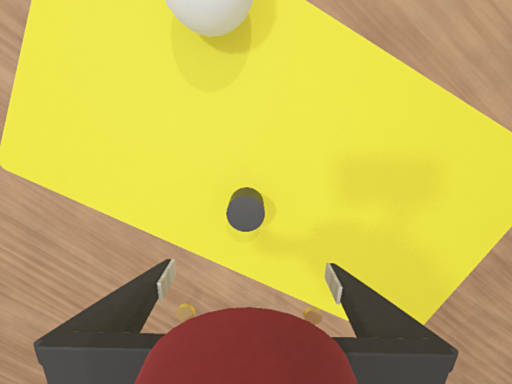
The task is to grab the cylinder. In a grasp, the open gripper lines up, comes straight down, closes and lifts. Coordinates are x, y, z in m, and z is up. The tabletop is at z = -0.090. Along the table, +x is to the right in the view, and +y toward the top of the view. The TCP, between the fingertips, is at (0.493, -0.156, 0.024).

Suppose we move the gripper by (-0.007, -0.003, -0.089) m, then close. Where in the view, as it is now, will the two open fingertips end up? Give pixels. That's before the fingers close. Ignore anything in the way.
(200, 210) and (287, 212)

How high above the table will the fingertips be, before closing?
0.025 m

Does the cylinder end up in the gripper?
Yes

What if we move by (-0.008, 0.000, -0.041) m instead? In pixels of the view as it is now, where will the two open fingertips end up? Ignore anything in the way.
(183, 230) and (295, 233)

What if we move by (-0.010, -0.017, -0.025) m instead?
(176, 266) and (296, 269)
